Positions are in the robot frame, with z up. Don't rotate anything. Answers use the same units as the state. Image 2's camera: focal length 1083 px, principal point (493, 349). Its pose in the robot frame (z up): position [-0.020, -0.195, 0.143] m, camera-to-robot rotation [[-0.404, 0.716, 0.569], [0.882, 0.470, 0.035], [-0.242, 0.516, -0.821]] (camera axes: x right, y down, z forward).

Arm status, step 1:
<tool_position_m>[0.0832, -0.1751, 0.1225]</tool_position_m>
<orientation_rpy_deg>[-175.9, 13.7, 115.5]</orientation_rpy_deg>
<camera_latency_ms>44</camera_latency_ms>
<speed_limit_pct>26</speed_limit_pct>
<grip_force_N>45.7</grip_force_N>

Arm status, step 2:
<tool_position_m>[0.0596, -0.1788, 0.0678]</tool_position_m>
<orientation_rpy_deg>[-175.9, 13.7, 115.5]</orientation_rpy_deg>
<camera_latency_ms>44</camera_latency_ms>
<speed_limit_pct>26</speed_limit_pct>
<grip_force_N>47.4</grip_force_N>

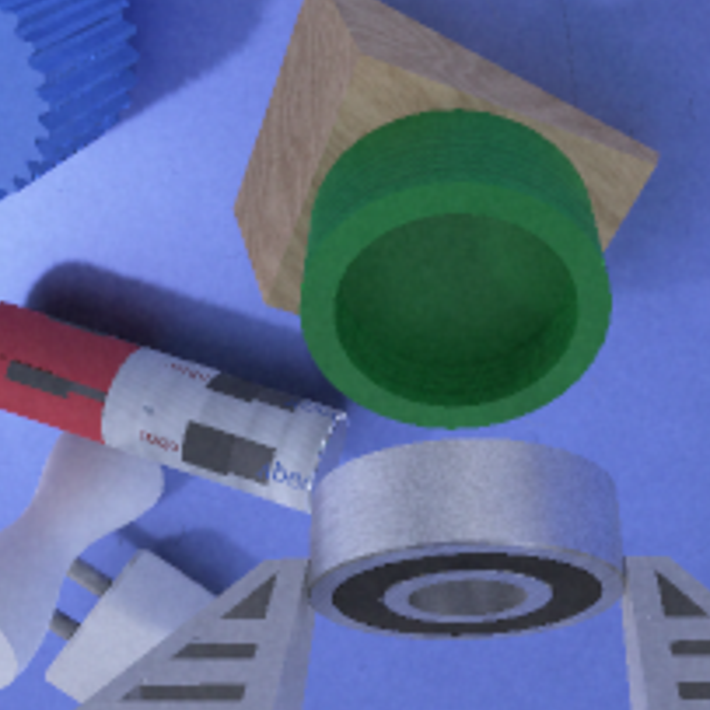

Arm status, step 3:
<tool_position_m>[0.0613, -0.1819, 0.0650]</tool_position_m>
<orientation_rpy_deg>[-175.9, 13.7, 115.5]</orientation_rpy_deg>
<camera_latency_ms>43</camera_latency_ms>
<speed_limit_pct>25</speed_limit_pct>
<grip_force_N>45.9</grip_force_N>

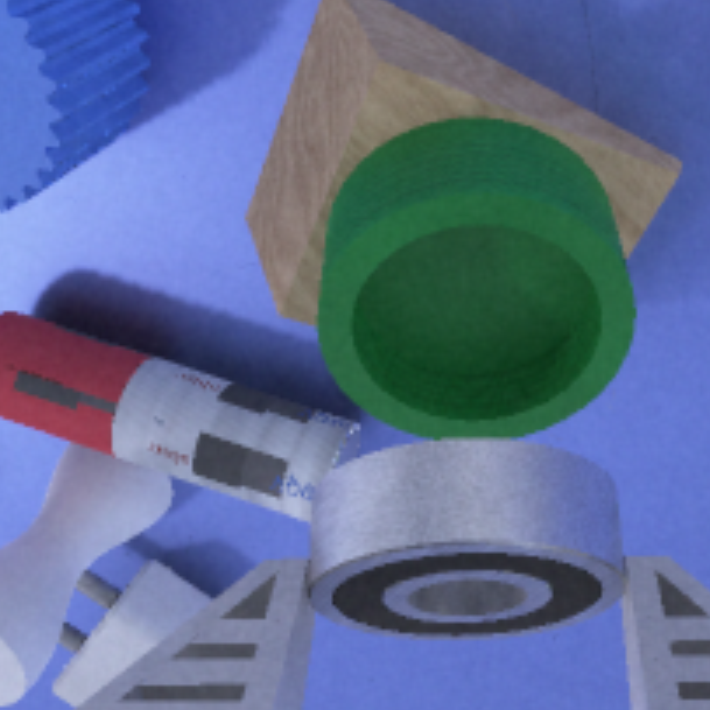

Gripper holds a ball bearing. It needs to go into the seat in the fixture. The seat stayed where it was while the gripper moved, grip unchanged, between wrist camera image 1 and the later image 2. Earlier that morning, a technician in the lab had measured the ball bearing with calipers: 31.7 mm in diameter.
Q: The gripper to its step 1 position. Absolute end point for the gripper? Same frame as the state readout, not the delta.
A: [0.0832, -0.1751, 0.1225]
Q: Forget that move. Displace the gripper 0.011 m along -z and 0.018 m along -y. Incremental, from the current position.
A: [0.0000, -0.0180, -0.0110]
